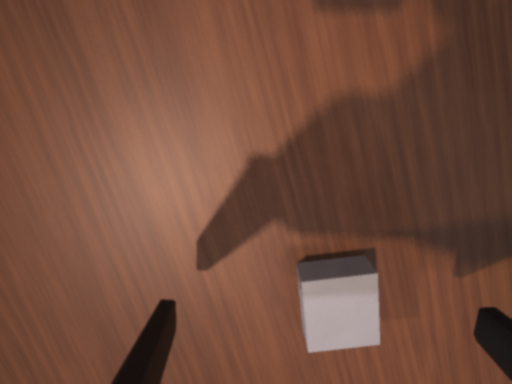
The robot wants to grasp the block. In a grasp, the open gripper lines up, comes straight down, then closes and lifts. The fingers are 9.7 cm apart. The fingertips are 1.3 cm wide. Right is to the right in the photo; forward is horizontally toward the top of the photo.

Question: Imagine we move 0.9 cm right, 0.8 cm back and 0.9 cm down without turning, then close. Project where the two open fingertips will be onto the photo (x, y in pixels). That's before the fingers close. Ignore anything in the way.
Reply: [210, 319] and [482, 325]

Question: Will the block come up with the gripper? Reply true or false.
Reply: false

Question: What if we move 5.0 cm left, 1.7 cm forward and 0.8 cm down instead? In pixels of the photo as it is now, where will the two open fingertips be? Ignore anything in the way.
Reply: [25, 257] and [321, 265]
